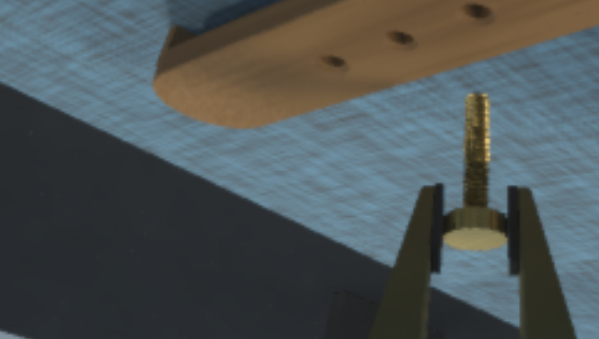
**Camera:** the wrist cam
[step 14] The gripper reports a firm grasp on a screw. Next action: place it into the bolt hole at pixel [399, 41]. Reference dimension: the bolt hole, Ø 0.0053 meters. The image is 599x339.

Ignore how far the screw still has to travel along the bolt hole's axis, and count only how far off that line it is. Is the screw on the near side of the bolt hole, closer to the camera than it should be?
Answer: No
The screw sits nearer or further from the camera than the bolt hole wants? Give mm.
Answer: Further, 13.9 mm.
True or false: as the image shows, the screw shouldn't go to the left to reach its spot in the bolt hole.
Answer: False
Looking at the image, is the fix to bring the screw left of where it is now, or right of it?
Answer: The fix is to bring it left.
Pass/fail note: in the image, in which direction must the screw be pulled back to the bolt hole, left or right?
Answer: Left
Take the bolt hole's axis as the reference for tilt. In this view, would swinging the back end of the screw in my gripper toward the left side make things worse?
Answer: No
